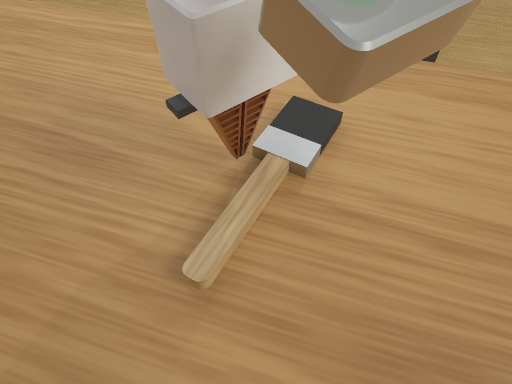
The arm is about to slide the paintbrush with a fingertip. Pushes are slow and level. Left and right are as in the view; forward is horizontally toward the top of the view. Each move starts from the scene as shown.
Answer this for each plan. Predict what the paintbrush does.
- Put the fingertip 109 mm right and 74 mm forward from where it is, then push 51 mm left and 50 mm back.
It slides along with almost no turn.
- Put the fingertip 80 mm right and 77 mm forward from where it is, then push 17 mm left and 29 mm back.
It slides along with almost no turn.
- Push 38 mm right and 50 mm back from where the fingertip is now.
It slides, and turns counterclockwise by about 25° (seen from above).
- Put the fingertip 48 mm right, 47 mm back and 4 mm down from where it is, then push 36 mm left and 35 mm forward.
It slides, and turns clockwise by about 20° (seen from above).
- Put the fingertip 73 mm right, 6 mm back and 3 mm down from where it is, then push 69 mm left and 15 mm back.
It slides, and turns clockwise by about 20° (seen from above).
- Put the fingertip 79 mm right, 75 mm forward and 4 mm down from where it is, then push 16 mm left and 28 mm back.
It slides along with almost no turn.
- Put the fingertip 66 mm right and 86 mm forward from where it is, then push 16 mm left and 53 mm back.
It slides along with almost no turn.
